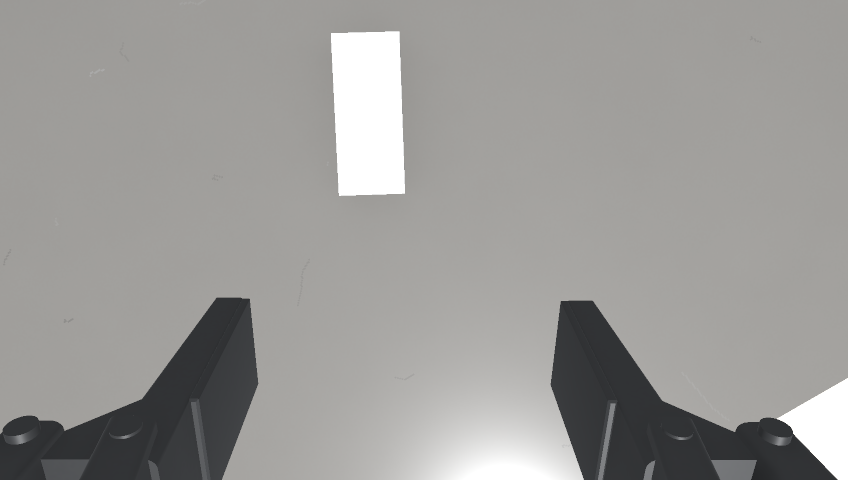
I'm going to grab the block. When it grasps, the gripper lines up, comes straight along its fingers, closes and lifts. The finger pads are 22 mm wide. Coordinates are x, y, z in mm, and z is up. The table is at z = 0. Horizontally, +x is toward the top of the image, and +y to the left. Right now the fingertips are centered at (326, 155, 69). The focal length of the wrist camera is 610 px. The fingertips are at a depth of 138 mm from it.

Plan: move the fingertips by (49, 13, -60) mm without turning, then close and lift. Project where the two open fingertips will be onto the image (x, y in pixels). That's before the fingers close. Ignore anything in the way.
(255, 130) and (473, 134)

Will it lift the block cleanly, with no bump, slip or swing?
Yes.
